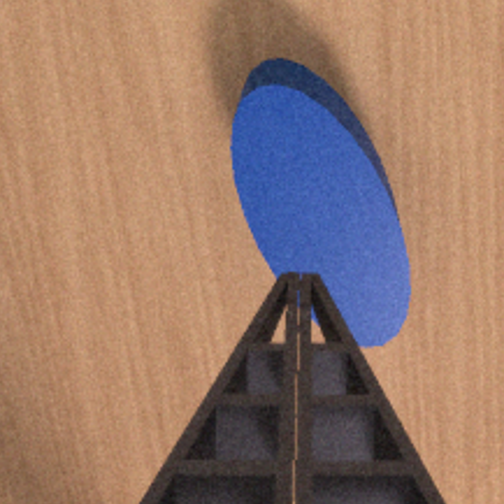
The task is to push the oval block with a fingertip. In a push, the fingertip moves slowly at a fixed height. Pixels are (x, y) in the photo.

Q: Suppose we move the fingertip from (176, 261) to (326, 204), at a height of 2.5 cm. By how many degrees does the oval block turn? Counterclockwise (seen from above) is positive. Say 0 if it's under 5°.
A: 0
